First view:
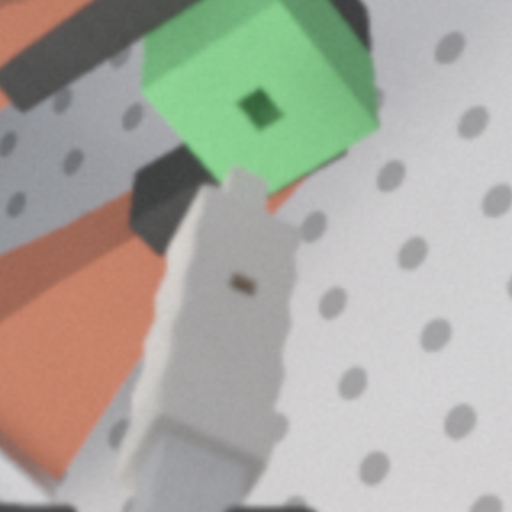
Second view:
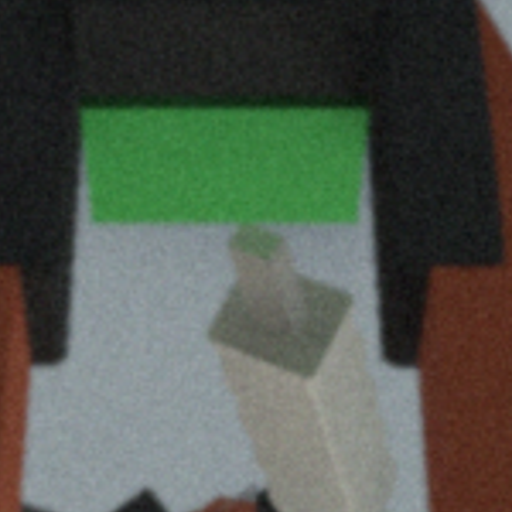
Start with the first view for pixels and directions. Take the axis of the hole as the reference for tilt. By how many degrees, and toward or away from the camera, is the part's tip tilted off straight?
9.2 degrees, away from the camera.
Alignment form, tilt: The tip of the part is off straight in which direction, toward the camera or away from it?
The tip is off straight by 9.2° away from the camera.
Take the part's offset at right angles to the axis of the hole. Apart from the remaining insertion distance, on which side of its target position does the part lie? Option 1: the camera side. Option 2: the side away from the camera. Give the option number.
1
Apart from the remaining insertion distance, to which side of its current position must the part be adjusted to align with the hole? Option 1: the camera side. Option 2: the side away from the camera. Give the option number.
2
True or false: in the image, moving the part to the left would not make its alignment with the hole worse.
False
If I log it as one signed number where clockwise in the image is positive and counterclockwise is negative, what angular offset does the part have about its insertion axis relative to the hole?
-28.2°
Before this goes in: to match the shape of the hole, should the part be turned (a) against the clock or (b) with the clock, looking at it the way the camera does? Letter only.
b
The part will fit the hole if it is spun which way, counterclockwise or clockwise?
clockwise
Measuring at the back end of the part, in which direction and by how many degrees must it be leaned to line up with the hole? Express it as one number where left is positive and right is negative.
-4.9°
